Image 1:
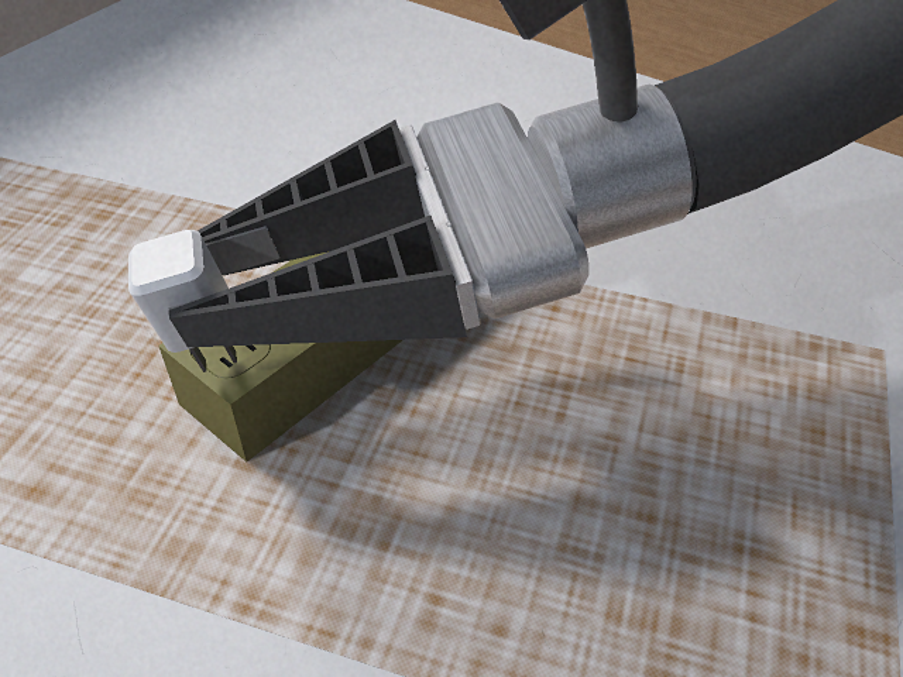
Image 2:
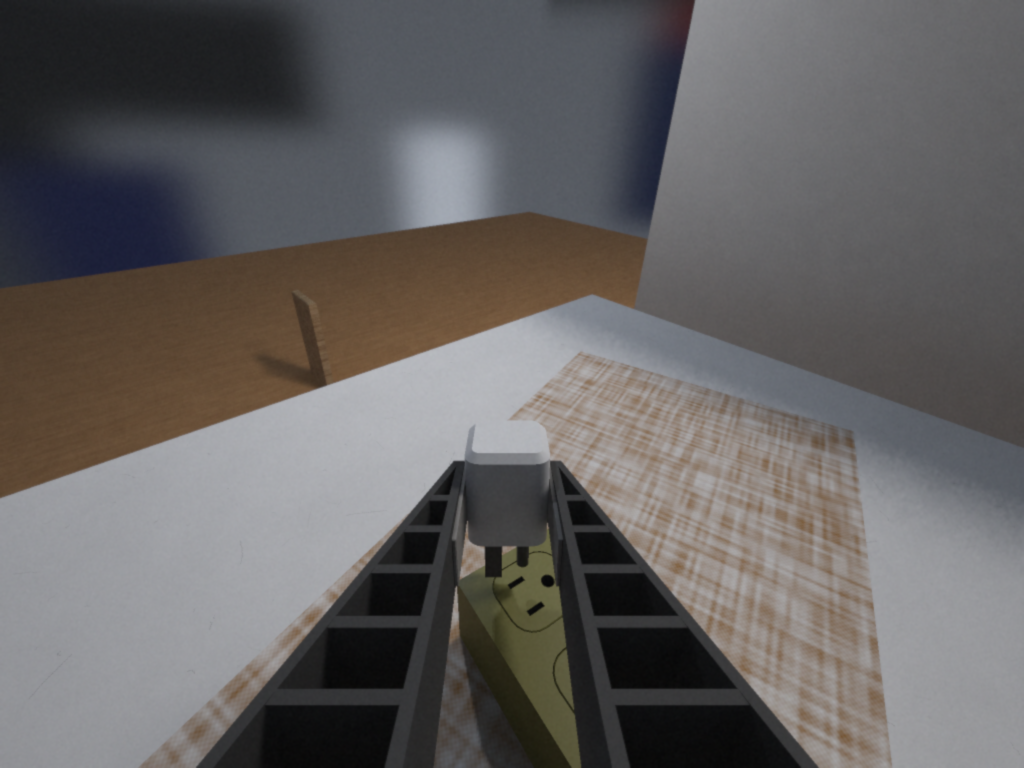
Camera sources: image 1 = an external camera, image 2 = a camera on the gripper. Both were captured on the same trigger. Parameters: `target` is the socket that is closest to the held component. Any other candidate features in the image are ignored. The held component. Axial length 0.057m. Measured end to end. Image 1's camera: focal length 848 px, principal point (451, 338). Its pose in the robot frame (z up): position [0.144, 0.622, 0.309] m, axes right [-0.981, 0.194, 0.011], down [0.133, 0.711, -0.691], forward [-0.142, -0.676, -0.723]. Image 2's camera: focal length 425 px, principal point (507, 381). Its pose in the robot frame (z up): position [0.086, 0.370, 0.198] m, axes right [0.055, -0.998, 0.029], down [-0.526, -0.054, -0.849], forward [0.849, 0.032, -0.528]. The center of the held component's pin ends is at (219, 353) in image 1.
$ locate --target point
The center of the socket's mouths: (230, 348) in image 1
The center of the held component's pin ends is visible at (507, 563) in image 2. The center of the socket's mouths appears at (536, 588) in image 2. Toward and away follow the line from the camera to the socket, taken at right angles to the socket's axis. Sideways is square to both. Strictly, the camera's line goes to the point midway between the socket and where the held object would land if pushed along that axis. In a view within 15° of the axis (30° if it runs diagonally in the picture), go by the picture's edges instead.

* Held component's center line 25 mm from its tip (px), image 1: (196, 313)
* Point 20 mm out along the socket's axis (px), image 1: (221, 315)
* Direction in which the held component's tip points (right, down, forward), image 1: [0.15, 0.63, 0.76]
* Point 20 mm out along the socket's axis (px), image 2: (539, 556)
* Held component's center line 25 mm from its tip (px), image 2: (507, 511)
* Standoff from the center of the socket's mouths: 10.1 mm
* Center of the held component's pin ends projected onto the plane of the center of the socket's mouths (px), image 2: (506, 579)
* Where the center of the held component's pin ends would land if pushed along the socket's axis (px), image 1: (223, 369)
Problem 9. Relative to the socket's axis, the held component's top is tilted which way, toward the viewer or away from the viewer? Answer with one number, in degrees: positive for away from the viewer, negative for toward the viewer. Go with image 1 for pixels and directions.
0
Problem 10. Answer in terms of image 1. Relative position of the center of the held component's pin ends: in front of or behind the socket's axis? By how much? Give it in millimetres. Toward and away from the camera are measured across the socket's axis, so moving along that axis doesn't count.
11.2 mm in front
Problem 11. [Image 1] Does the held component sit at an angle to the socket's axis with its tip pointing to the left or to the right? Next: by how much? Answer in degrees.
10° right
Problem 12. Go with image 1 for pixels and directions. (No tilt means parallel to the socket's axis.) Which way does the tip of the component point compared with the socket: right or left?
Right
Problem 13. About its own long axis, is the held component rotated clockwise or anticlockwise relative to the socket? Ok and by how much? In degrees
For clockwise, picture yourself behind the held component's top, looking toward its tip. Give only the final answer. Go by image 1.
34° clockwise
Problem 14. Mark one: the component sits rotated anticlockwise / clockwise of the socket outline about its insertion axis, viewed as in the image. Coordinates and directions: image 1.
clockwise
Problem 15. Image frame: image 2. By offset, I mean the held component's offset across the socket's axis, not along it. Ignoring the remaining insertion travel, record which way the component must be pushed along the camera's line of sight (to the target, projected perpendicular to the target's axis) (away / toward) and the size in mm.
Toward, 2.5 mm
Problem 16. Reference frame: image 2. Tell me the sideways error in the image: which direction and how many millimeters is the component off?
Left, 12.0 mm
